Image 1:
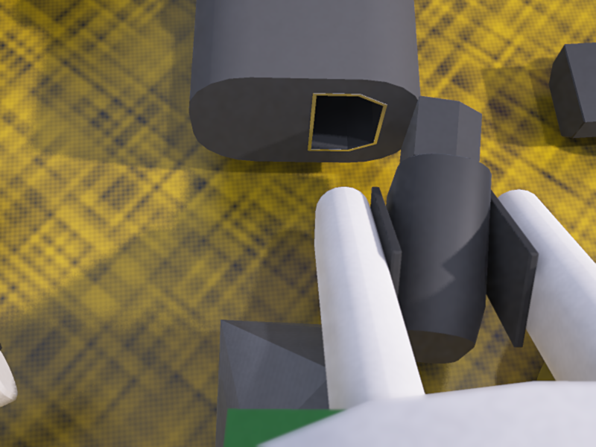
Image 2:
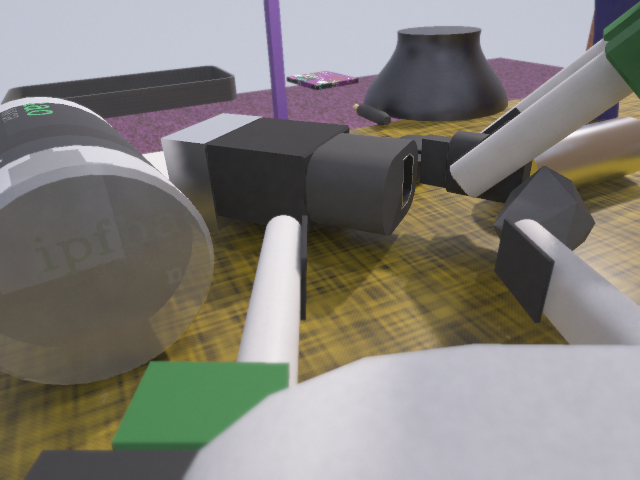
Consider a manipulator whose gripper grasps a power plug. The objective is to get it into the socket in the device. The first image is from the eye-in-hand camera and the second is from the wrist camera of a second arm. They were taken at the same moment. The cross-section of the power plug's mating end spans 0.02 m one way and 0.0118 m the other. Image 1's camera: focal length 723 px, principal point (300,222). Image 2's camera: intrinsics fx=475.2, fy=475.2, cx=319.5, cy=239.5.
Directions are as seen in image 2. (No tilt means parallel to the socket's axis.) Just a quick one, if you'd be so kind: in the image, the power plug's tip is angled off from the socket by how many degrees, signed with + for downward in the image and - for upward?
-3.0°

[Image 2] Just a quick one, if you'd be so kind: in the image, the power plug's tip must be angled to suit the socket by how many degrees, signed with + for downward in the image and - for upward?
+3.0°

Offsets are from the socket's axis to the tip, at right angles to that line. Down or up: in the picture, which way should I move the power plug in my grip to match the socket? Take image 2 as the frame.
down

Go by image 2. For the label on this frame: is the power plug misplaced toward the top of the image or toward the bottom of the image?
Top

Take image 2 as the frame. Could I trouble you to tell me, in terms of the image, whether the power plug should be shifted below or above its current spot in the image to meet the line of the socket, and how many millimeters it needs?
Below, 10.2 mm

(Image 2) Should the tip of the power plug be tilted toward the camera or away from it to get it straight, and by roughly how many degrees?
Toward the camera, 7.2°

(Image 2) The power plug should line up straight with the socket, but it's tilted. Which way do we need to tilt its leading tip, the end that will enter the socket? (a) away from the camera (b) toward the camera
b

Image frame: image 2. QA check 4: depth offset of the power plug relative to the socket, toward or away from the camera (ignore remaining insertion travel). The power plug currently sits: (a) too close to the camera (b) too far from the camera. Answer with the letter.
b
